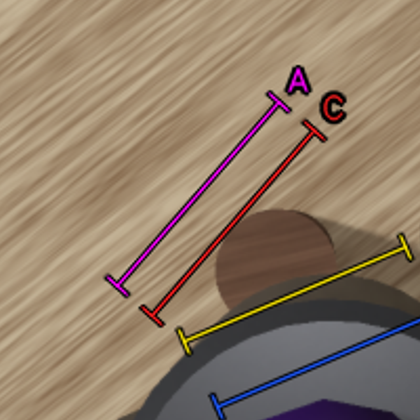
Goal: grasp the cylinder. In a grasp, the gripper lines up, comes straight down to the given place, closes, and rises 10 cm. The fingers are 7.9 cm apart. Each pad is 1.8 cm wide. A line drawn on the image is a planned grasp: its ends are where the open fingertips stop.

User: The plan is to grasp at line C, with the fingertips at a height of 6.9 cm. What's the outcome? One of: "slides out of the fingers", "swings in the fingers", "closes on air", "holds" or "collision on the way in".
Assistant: slides out of the fingers
